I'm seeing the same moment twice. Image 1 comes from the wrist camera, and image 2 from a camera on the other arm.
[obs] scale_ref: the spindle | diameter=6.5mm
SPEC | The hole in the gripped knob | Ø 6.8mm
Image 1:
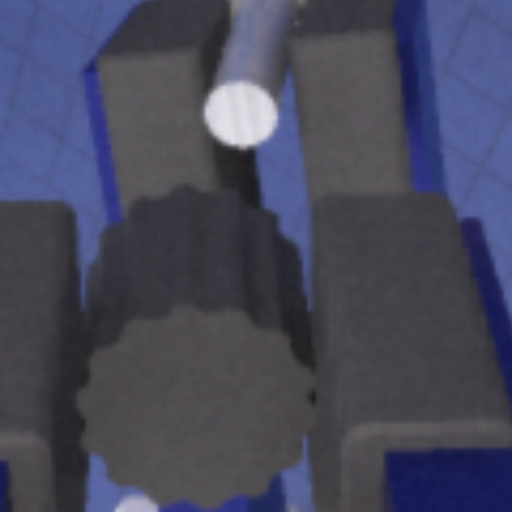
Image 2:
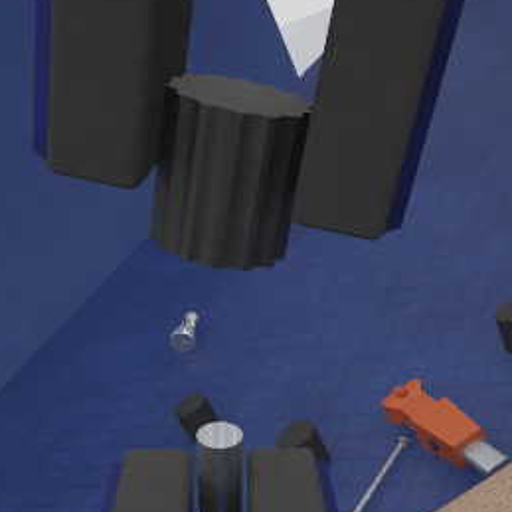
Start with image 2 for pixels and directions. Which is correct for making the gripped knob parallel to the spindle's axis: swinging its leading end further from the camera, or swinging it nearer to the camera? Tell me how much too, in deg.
0.0°

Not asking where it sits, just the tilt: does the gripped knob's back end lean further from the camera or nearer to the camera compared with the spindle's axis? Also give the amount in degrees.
0.0°
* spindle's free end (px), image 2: [219, 434]
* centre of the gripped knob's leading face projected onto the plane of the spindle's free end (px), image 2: [220, 434]
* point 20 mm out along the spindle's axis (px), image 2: [218, 306]
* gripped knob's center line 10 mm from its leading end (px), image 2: [231, 160]
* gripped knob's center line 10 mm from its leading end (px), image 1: [196, 351]
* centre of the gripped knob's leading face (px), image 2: [218, 241]
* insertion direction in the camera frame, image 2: [-0.03, 0.83, 0.55]
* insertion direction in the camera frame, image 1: [0.10, -0.45, 0.89]
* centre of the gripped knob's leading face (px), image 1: [195, 280]
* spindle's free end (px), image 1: [240, 114]

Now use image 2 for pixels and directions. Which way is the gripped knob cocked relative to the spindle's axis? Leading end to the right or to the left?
left

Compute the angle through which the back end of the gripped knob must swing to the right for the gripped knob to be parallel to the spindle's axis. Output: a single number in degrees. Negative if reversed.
-8.9
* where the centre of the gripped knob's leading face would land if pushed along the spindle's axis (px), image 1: [242, 114]
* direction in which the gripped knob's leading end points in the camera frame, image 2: [-0.18, 0.83, 0.54]
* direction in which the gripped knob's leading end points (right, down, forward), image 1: [-0.05, -0.43, 0.90]

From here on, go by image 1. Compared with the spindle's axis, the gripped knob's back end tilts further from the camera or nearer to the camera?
nearer

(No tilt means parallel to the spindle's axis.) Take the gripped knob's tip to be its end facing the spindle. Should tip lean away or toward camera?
toward
